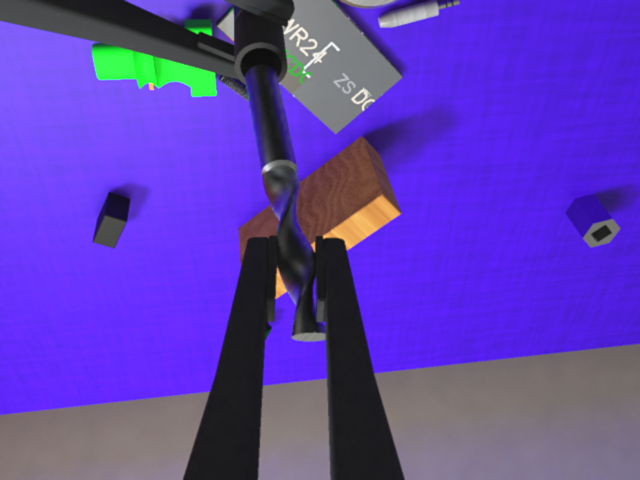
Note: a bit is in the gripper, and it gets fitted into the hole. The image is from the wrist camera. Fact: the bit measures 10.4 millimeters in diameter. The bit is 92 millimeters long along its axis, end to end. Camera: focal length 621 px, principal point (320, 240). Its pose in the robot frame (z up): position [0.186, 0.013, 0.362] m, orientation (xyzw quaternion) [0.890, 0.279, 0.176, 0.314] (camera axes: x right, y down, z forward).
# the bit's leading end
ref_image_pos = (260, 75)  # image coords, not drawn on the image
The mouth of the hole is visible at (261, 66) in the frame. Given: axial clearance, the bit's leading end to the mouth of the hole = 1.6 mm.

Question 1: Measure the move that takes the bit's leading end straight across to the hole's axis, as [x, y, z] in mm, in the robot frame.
[-1.1, 1.8, 0.2]

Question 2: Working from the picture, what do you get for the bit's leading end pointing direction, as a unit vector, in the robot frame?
[-0.20, 0.17, -0.96]

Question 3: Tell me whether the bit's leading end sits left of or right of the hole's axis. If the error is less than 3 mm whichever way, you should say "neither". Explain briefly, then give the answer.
Leading end at (260, 75), hole at (261, 66)
Gap along the axis ≈ 1.6 mm
Pushed straight in, it lands at (260, 72)
Its miss has a component of 1.0 px left
Scale that way ≈ 3.14 px/mm
Offset = 1.0 / 3.14 = 0.3 mm
So: neither

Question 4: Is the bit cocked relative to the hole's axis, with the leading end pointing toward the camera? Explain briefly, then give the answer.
Leading end at (260, 75)
50 mm back along its center line: (284, 198)
If it were straight, that would be at (267, 179)
The difference has a component of 22.8 px away from the camera
At about 2.75 px/mm, that's 22.8 / 2.75 = 8.3 mm
Its rear end leans asin(8.3 / 50) = 10° that way, so its leading end points toward the camera
So: Yes

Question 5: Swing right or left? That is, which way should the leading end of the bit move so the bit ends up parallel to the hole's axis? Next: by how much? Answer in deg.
Right, 5°

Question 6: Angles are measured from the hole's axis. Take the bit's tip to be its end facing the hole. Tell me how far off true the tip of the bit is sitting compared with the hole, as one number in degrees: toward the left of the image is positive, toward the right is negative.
5°

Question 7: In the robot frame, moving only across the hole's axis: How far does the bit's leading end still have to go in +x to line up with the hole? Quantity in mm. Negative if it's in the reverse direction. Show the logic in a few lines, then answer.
Move right ≈ 0.3 mm, along [0.79, 0.61, 0.04]
Move away from the camera ≈ -2.1 mm, along [0.62, -0.78, -0.09]
x: 0.3 × 0.79 + -2.1 × 0.62 = -1.1 mm
So: -1.1

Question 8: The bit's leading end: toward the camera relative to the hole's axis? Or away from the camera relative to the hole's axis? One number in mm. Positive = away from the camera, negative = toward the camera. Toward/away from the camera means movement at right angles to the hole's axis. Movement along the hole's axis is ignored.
+2.1

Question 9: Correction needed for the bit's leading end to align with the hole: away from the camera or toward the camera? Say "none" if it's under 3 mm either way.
none

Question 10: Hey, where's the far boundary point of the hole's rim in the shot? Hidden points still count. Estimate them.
(262, 84)

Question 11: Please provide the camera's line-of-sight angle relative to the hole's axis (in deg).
31°

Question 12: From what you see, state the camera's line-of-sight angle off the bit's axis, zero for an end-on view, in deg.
42°

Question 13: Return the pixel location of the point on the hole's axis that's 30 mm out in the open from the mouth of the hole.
(265, 123)

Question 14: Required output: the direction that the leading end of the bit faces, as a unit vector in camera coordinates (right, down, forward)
[-0.18, -0.82, 0.54]
